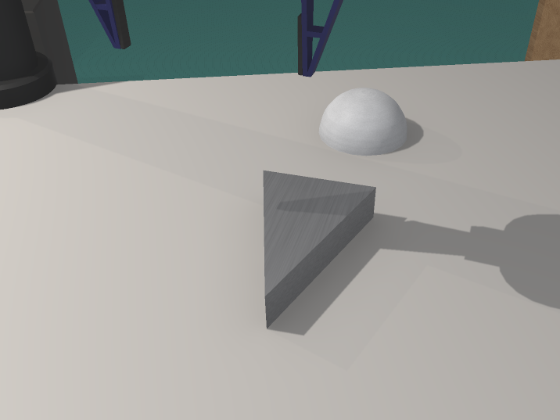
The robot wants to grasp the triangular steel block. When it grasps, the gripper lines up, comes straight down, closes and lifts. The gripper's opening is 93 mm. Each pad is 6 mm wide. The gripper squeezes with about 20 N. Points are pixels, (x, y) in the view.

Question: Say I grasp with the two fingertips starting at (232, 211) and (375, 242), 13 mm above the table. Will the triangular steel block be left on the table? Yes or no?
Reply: No
